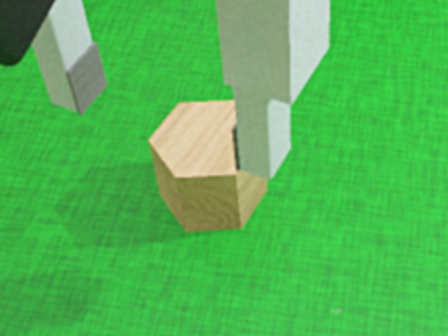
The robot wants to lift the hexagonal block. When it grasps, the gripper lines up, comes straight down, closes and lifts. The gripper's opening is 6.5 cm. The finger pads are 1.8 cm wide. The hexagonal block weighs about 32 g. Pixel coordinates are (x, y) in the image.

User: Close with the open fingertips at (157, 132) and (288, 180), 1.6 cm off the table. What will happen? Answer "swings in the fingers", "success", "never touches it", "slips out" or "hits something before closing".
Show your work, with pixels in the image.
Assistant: Way in: clear.
The fingers overlap it by 2.1 cm from their tips.
Width at the pads: 4.0 cm
Once gripped, the pads press on it head-on.
Weight: about 32 g
Center of mass: (210, 166), 1.0 cm horizontally from the middle of where it's gripped
The pads can hold that.
Answer: success
